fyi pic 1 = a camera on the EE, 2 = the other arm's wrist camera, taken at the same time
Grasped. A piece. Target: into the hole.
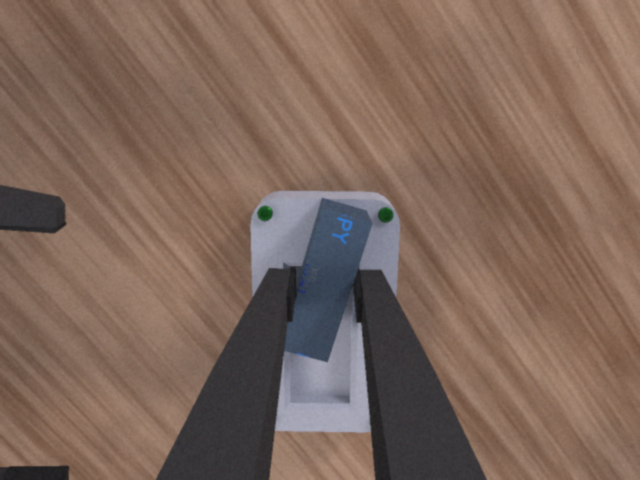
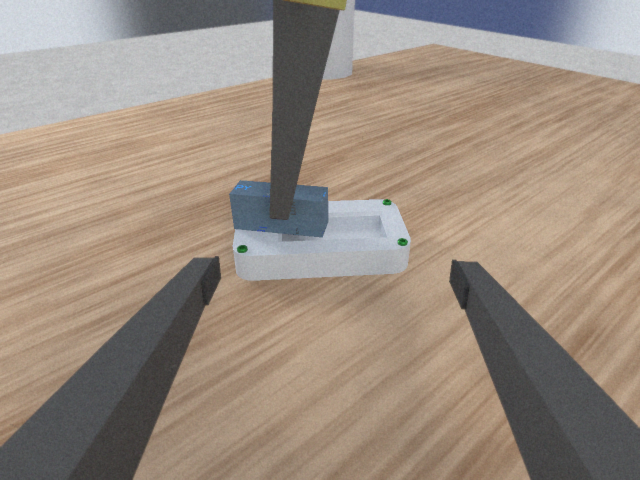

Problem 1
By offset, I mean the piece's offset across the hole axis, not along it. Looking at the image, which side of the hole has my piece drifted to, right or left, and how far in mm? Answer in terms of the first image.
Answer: Right, 1 mm
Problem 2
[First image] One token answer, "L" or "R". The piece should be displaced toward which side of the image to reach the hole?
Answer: L
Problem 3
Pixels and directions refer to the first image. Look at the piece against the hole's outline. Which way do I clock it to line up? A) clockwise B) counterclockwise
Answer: B
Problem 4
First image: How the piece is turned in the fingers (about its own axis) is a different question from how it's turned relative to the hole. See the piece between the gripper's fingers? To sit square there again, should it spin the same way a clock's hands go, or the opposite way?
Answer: It should spin the opposite way to a clock's hands, by 16°.
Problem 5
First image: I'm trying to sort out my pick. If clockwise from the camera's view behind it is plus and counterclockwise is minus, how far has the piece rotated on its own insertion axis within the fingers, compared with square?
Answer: 16°
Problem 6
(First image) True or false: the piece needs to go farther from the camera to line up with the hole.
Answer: True
